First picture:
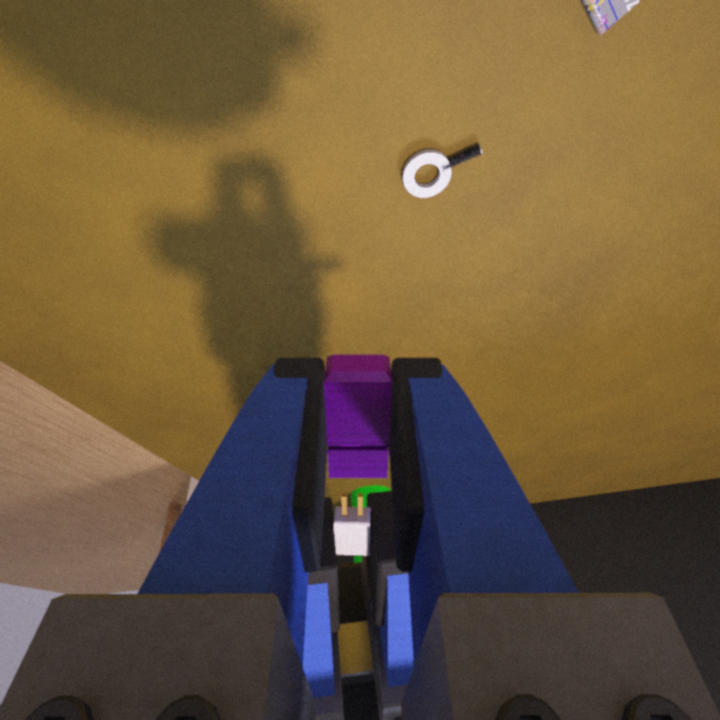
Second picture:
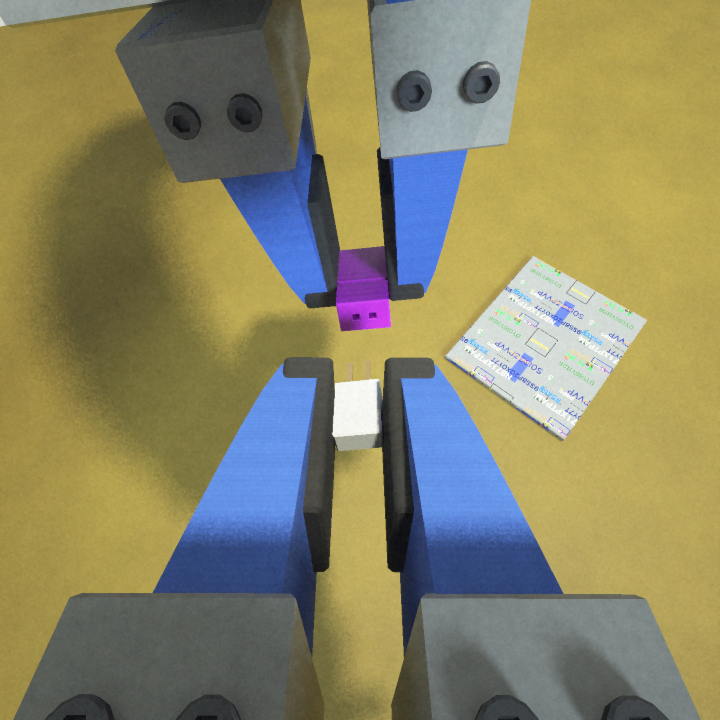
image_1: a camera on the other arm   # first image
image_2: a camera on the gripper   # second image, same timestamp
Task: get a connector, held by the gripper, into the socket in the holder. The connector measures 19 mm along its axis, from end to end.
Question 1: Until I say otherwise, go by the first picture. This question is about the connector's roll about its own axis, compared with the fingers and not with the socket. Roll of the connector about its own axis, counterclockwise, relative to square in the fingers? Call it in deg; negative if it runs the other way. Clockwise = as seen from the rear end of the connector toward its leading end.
8

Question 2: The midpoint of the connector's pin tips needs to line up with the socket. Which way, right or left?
right

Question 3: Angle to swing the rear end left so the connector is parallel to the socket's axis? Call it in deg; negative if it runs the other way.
0

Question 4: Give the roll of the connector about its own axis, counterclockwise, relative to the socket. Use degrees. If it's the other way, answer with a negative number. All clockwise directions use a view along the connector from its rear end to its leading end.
2

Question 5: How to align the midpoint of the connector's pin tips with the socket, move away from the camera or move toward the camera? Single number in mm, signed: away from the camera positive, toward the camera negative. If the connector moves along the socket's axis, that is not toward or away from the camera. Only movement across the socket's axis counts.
-2.4

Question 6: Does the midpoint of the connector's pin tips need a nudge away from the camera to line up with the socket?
no

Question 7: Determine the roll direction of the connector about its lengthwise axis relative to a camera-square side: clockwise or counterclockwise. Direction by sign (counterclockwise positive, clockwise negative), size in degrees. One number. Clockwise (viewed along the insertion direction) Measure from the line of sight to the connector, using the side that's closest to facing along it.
3
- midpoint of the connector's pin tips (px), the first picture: [352, 495]
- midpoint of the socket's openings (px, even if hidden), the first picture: [358, 464]
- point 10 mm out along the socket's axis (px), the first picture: [358, 498]
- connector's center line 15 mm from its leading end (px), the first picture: [352, 537]
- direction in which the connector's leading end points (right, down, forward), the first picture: [0.00, -0.84, -0.54]
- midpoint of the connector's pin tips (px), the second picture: [359, 363]
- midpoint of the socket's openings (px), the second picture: [364, 316]
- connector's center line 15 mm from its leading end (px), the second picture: [358, 424]
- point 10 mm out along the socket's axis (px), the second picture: [364, 348]
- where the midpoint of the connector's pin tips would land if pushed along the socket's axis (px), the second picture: [359, 326]
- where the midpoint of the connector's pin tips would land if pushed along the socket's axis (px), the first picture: [351, 455]
